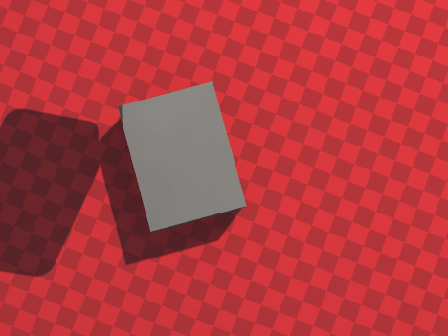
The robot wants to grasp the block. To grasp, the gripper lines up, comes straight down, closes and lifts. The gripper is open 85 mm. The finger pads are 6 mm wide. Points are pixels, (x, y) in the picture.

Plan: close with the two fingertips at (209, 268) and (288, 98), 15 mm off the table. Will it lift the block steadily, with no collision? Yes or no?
No
